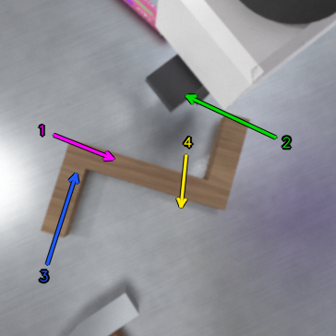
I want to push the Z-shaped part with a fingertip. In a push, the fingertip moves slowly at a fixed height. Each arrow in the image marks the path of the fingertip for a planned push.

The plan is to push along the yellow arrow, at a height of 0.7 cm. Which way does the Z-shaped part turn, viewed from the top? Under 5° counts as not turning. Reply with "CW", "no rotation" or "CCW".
CW
